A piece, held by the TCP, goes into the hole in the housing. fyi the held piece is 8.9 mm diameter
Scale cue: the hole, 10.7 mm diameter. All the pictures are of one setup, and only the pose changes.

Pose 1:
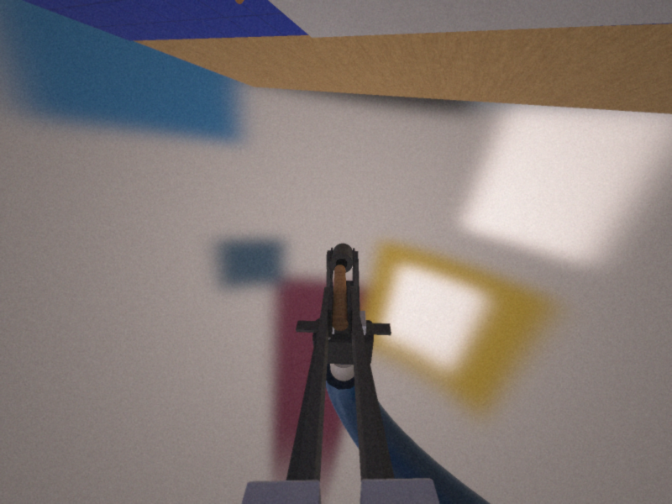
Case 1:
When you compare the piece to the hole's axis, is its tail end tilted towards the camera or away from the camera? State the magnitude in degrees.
0°

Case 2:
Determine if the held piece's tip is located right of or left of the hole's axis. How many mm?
left, 0.8 mm

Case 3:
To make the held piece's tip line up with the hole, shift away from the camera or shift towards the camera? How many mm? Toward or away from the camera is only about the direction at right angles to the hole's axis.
away, 6.6 mm
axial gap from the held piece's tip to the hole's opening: 25.0 mm

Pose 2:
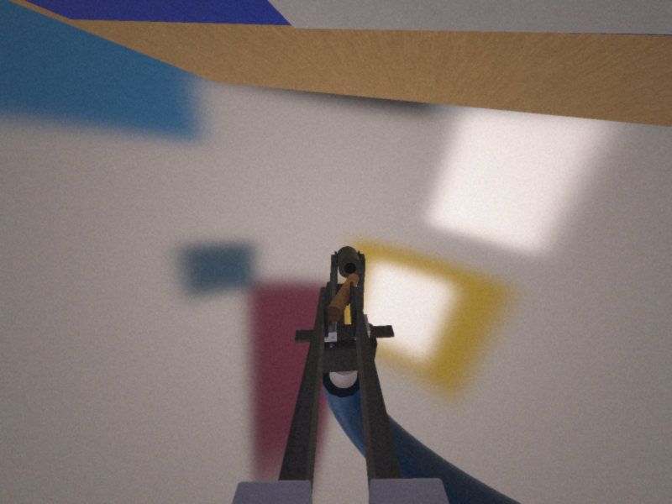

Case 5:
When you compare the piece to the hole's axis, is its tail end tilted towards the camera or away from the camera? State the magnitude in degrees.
towards, 16°

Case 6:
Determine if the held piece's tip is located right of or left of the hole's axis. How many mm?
right, 0.8 mm

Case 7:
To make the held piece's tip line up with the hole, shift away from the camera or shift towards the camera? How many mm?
towards, 2.4 mm
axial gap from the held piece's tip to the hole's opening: 14.2 mm

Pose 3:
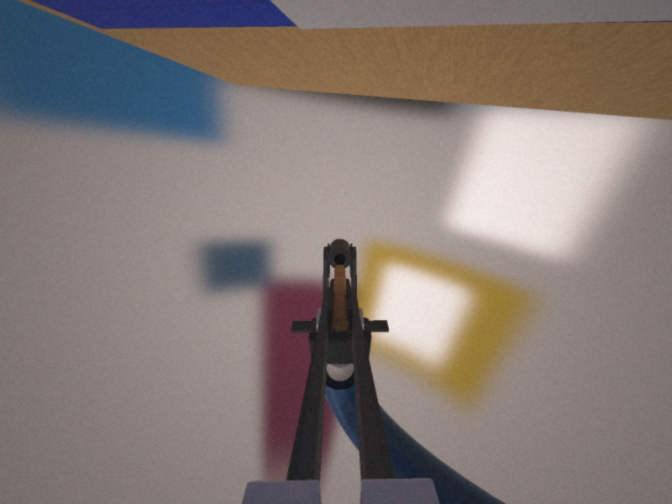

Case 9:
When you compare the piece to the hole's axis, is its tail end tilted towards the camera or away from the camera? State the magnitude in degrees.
0°

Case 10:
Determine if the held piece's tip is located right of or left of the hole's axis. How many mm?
0.0 mm

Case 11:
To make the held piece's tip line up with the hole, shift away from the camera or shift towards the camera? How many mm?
0.0 mm
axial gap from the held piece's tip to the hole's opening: 19.9 mm

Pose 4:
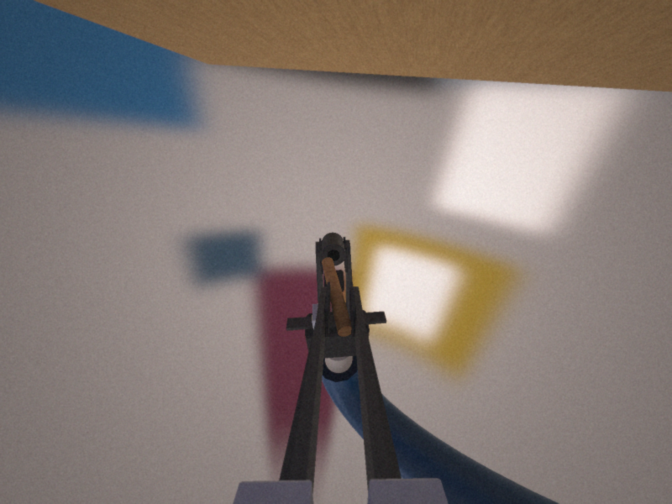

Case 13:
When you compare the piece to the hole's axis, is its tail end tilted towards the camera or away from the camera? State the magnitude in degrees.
away, 9°

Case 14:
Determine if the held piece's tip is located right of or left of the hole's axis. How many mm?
left, 5.2 mm

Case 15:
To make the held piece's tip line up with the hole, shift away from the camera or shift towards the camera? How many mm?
away, 0.3 mm
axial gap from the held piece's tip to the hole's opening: 11.0 mm
